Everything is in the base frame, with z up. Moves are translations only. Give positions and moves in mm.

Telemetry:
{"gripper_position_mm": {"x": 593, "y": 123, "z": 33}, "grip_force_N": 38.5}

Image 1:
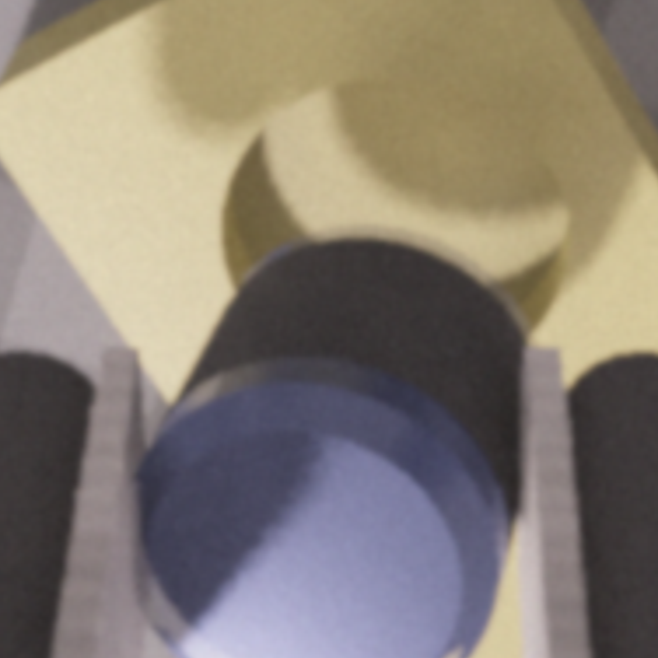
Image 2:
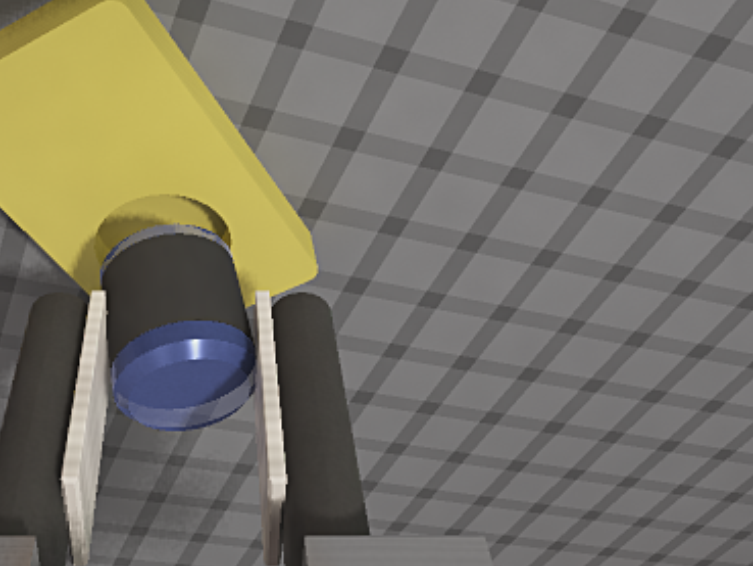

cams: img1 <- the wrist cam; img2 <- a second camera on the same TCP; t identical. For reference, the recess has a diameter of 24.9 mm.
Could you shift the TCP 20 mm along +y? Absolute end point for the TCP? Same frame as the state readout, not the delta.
{"x": 593, "y": 143, "z": 33}
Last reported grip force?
38.5 N
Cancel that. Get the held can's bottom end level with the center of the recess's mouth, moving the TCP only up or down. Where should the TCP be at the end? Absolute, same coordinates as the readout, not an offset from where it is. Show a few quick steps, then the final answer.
Now at {"x": 593, "y": 123, "z": 33}
Move by {"x": 0, "y": 0, "z": -9}
x: 593 + 0 = 593
y: 123 + 0 = 123
z: 33 - 9 = 24
Answer: {"x": 593, "y": 123, "z": 24}
